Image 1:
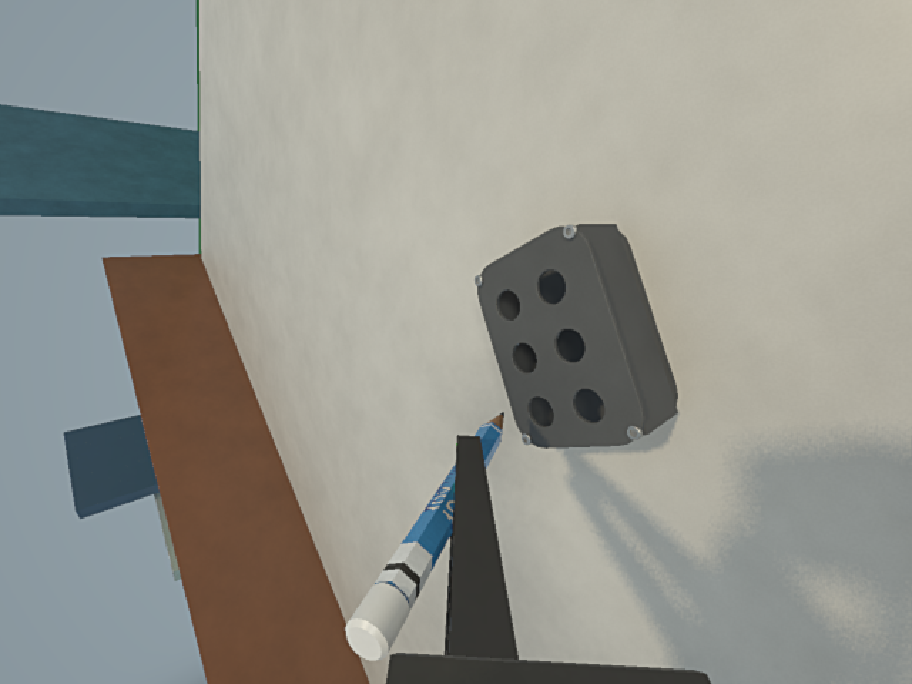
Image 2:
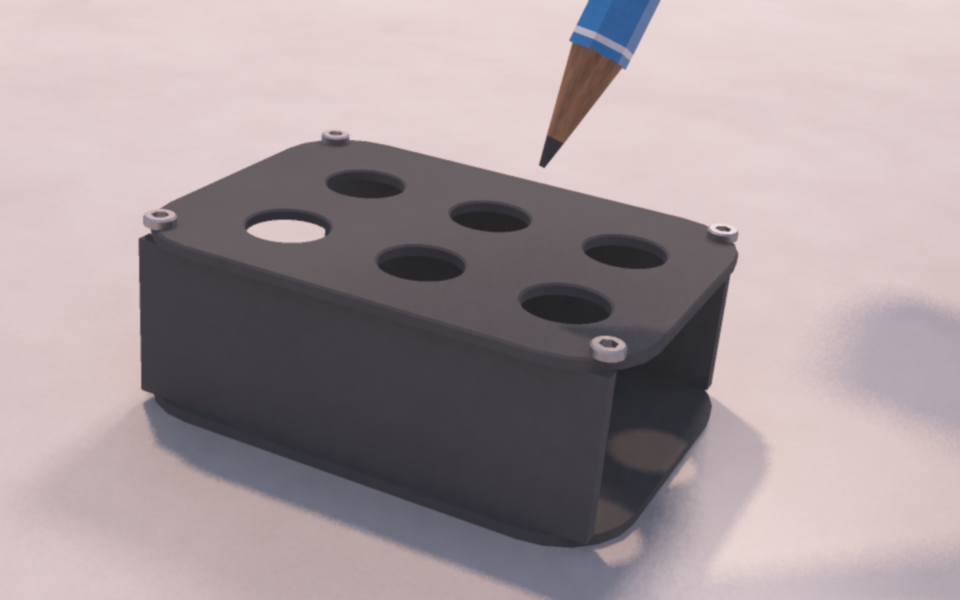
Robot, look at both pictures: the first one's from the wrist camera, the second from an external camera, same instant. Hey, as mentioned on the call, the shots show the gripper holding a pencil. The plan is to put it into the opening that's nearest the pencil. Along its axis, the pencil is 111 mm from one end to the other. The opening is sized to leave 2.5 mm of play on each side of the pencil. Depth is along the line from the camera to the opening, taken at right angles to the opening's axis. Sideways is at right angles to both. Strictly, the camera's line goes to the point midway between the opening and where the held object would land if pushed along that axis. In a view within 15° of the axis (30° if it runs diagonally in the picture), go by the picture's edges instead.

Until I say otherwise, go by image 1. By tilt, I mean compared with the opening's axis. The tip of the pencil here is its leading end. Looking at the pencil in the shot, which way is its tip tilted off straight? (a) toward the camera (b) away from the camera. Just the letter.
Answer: b
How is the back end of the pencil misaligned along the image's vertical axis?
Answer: Tilted down
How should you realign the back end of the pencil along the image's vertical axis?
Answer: Tilt it up
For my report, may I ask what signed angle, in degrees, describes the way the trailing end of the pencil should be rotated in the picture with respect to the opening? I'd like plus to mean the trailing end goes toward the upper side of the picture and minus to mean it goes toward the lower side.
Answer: +17°
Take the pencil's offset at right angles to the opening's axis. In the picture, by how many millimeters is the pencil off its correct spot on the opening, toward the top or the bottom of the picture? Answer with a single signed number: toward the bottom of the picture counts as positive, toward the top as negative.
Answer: -6.5 mm
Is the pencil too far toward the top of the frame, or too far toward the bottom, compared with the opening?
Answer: Too far toward the top
